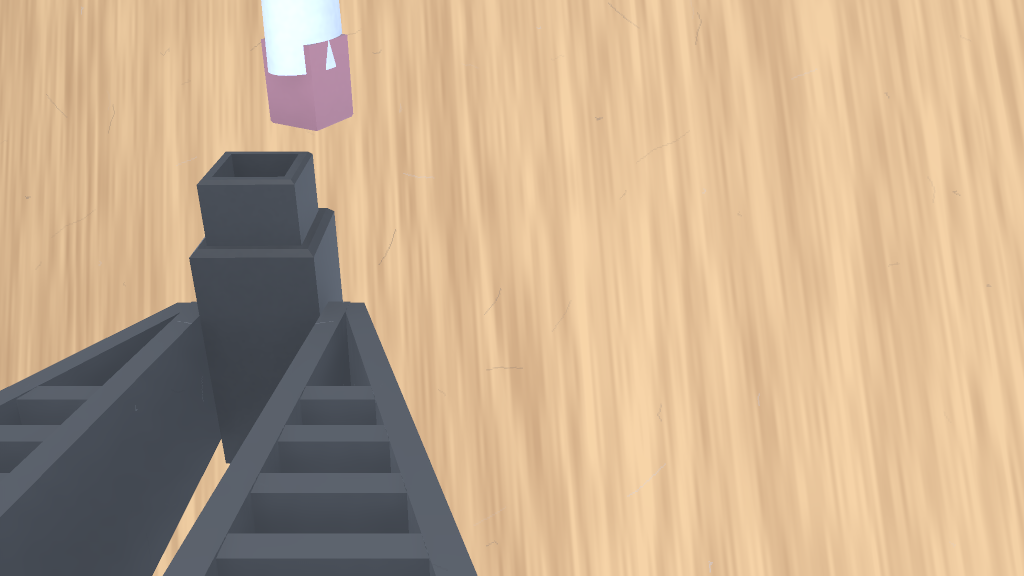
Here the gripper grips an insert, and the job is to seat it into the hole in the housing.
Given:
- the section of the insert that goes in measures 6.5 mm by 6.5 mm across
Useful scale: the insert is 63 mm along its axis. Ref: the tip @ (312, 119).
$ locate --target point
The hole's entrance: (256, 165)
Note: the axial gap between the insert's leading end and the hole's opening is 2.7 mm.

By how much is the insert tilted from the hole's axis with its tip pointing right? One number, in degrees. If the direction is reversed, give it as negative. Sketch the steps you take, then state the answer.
Tip at (312, 119)
10 mm back along its center line: (303, 29)
If it were straight, that would be at (303, 28)
The difference has a component of 0.2 px right
At about 9.49 px/mm, that's 0.2 / 9.49 = 0.0 mm
Its tail end leans asin(0.0 / 10) = 0° that way
So: 0
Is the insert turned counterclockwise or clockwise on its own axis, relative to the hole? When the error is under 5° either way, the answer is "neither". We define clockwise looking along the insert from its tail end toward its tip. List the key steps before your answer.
Across its tip, its midline runs from (290, 115) to (335, 123)
Matched to the hole, that would run from (283, 119) to (341, 119)
So it's rolled about 29° clockwise
So: Clockwise
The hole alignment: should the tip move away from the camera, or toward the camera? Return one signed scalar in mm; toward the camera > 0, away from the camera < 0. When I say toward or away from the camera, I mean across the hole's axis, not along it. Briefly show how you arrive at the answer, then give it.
Tip at (312, 119), hole at (256, 165)
Gap along the axis ≈ 2.7 mm
Pushed straight in, it lands at (315, 142)
Its miss has a component of 17.7 px away from the camera
Scale that way ≈ 2.79 px/mm
Offset = 17.7 / 2.79 = 6.3 mm
So: +6.3
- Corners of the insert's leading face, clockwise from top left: (270, 123), (308, 108), (353, 116), (317, 131)
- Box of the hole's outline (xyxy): [211, 153, 298, 176]
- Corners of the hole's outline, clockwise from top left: (231, 154), (298, 153), (284, 176), (211, 176)
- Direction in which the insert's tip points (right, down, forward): [-0.01, 0.88, 0.47]
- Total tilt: 1°
